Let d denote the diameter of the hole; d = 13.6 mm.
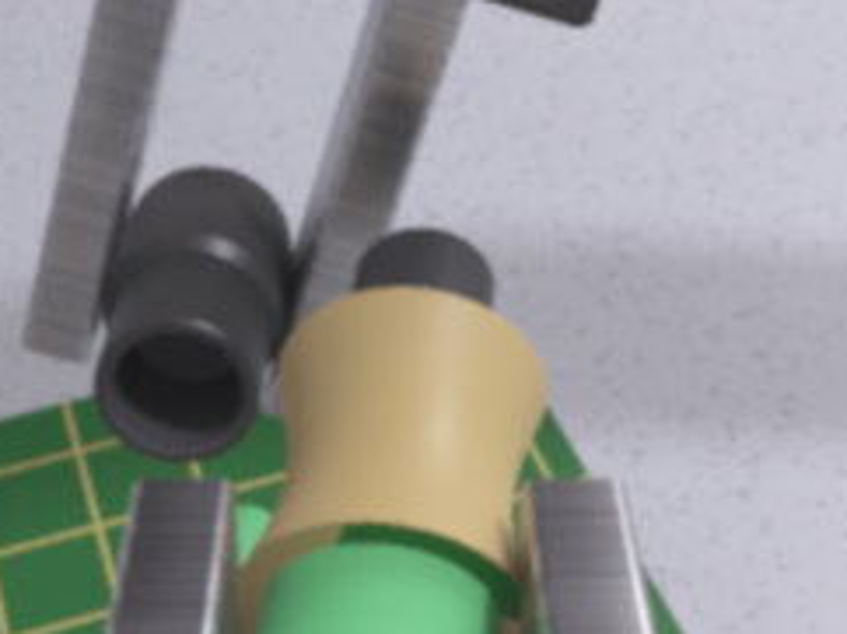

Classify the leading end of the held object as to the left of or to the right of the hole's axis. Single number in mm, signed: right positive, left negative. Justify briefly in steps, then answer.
Leading end at [425, 278], hole at [176, 394]
Gap along the axis ≈ 2.0 mm
Pushed straight in, it lands at [424, 270]
Its miss has a component of 235.9 px right
Scale that way ≈ 10.1 px/mm
Offset = 235.9 / 10.1 = 23.4 mm
Answer: 23.4
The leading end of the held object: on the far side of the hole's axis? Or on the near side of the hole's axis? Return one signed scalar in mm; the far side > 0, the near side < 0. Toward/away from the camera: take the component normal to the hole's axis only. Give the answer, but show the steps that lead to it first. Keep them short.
Leading end at [425, 278], hole at [176, 394]
Gap along the axis ≈ 2.0 mm
Pushed straight in, it lands at [424, 270]
Its miss has a component of 146.2 px to the near side
Scale that way ≈ 8.95 px/mm
Offset = 146.2 / 8.95 = 16.3 mm
Answer: -16.3
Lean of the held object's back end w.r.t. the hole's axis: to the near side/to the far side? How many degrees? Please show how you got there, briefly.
If it were straight, the held object would be seen about 26° from end-on
It's seen about 41° from end-on
Its back end leans 41 - 26 = 15° to the far side, so its leading end points to the near side
Answer: 15° to the far side
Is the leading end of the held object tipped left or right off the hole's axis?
Right
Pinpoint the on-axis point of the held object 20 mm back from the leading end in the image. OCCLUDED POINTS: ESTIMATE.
[405, 430]
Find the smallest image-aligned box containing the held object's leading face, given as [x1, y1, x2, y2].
[359, 226, 491, 327]
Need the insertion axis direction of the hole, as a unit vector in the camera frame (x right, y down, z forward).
[0.03, -0.51, 0.86]
